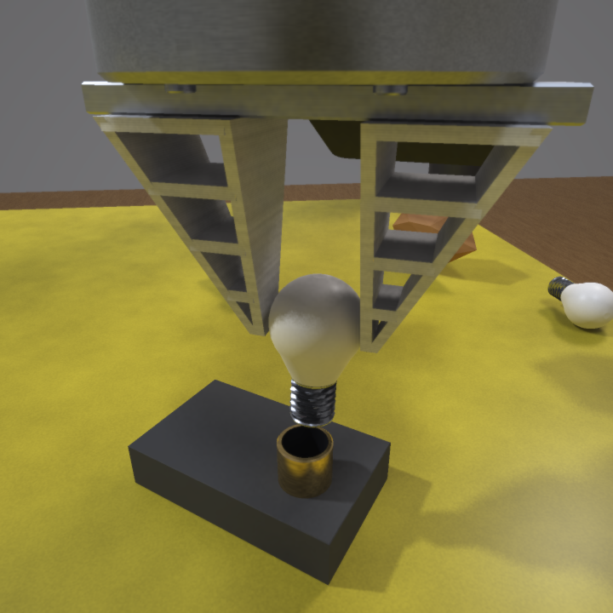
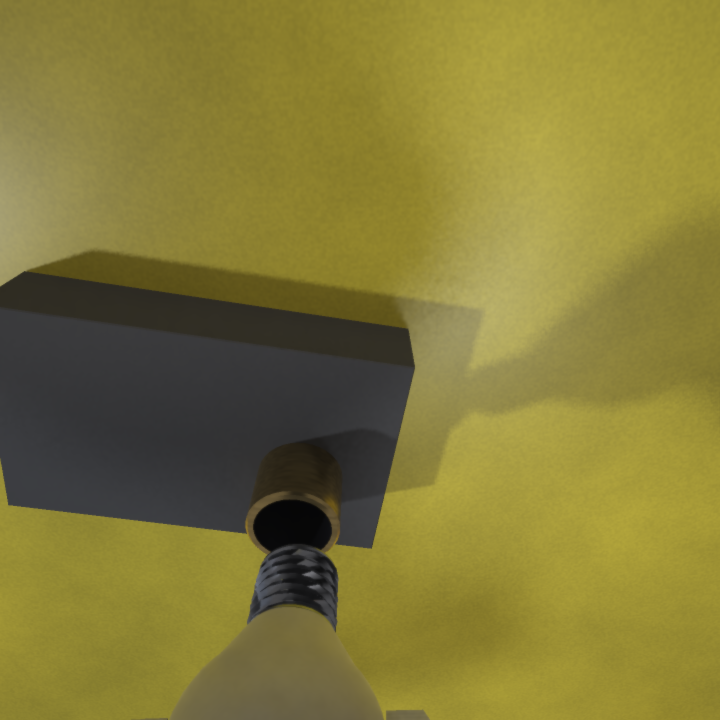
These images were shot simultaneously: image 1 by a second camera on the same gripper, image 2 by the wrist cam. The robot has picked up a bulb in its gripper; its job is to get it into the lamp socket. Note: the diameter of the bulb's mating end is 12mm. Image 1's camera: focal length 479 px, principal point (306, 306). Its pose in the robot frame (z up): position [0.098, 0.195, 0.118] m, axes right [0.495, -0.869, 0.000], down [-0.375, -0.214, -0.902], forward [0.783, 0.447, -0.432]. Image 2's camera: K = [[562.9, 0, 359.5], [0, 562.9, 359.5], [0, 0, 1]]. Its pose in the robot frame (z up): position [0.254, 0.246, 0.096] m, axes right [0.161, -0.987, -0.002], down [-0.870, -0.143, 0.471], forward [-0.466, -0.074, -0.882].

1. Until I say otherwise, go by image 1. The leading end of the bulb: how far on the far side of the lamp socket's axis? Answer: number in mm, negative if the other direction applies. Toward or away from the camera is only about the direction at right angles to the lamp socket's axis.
0
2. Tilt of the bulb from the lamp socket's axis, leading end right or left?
left
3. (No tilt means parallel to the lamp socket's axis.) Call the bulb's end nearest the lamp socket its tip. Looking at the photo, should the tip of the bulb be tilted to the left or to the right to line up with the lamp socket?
To the right.
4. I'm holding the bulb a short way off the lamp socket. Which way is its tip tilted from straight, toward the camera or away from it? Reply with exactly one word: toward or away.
toward
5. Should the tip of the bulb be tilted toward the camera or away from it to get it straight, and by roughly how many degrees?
Away from the camera, 5°
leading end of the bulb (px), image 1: (311, 415)
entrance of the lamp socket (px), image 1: (305, 441)
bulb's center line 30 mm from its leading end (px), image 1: (318, 308)
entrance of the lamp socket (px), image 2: (292, 529)
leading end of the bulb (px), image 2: (298, 573)
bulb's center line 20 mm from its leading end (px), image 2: (283, 701)
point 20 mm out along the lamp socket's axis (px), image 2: (276, 642)
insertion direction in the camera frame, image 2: [0.00, -0.47, 0.88]
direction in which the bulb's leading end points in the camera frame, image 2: [-0.01, -0.38, 0.92]
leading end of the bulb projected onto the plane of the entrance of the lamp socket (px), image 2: (304, 528)
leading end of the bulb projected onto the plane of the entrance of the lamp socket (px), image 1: (311, 442)
